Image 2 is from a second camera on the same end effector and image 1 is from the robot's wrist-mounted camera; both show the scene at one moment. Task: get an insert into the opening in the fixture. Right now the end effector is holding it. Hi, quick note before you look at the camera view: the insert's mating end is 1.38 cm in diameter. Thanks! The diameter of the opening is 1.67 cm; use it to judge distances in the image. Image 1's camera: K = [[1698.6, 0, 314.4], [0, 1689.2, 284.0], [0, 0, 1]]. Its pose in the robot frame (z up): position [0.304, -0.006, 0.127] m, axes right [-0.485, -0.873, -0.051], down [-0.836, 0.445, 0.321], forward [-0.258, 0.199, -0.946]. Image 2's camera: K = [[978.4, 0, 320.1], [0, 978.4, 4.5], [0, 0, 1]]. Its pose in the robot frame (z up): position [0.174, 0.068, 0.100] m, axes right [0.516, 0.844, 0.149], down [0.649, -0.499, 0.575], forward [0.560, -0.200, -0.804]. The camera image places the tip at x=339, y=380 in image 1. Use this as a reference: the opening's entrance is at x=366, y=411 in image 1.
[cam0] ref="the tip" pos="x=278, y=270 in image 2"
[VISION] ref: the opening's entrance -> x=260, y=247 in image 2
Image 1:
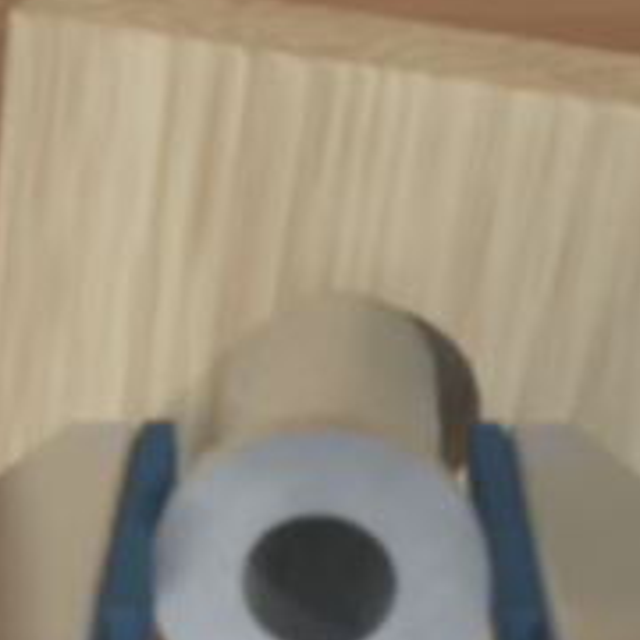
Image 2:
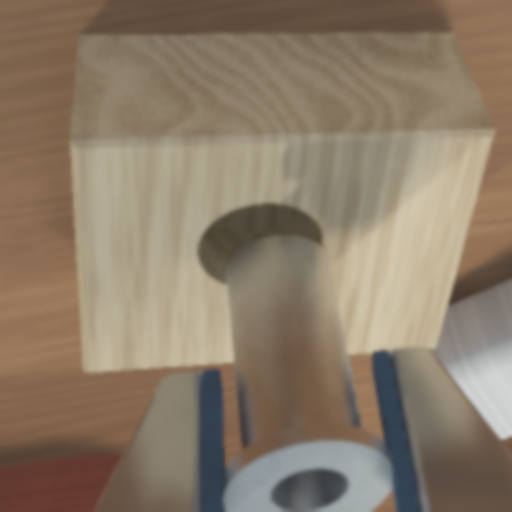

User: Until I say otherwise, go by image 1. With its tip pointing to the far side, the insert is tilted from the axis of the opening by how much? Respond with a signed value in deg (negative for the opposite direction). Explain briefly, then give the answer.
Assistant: If it were straight, the insert would be seen about 22° from end-on
It's seen about 22° from end-on
Its back end leans 22 - 22 = 0°
So: 0
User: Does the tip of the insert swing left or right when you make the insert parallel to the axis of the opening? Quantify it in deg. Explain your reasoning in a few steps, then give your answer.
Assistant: Tip at x=339, y=380
20 mm back along its center line: x=326, y=504
If it were straight, that would be at x=326, y=504
The difference has a component of 0.0 px left
At about 16.61 px/mm, that's 0.0 / 16.61 = 0.0 mm
Its back end leans asin(0.0 / 20) = 0° that way
So: 0 deg
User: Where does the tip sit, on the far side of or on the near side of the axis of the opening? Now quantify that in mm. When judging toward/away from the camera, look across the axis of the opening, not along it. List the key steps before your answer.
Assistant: Image 1: tip at x=339, y=380, opening at x=366, y=411
Image 2: tip at x=278, y=270, opening at x=260, y=247
Let g be the gap along the axis, d the offset away from image 1's camera, and s the offset to the right in image 1
s ≈ -2.1 mm
In image 1 it looks -2.1 mm out along the axis: 0.39 g + 0.92 d + 0.02 s = -2.1
In image 2 it looks 3.3 mm out along the axis: 0.76 g - 0.65 d - 0.05 s = 3.3
Solving: g = 1.7 mm, d = -2.9 mm
So: 2.9 mm to the near side
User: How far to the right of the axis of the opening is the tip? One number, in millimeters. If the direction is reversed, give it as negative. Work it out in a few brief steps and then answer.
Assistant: Tip at x=339, y=380, opening at x=366, y=411
Gap along the axis ≈ 1.7 mm
Pushed straight in, it lands at x=340, y=372
Its miss has a component of 29.5 px left
Scale that way ≈ 13.79 px/mm
Offset = 29.5 / 13.79 = 2.1 mm
So: -2.1
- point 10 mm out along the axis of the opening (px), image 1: x=363, y=469
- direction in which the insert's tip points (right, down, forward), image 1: [0.05, -0.32, 0.95]
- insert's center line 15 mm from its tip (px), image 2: x=292, y=369
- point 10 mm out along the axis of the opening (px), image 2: x=268, y=310
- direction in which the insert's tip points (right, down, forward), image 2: [-0.15, -0.58, 0.80]
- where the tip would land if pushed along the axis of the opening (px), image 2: x=276, y=260
